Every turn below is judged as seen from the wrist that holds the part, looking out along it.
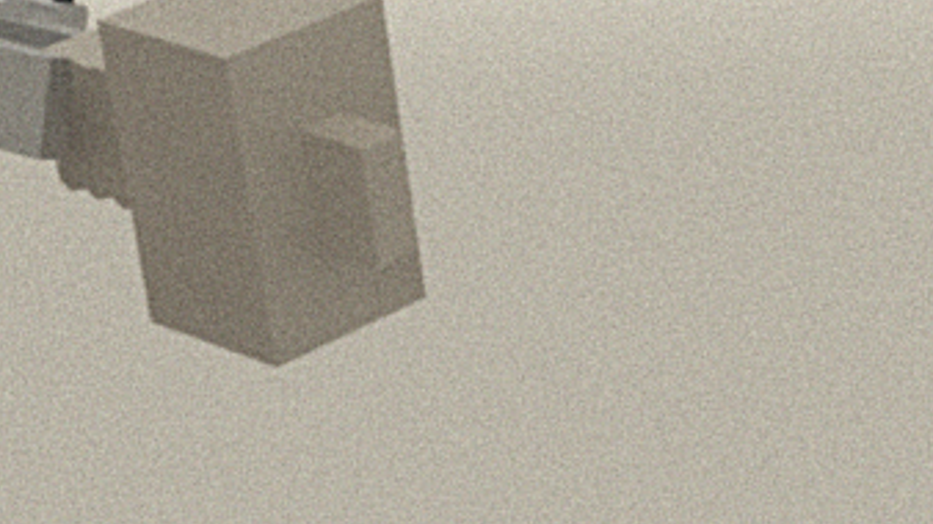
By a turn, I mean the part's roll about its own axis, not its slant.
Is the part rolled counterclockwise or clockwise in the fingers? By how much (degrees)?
clockwise, 20°
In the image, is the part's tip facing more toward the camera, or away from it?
toward
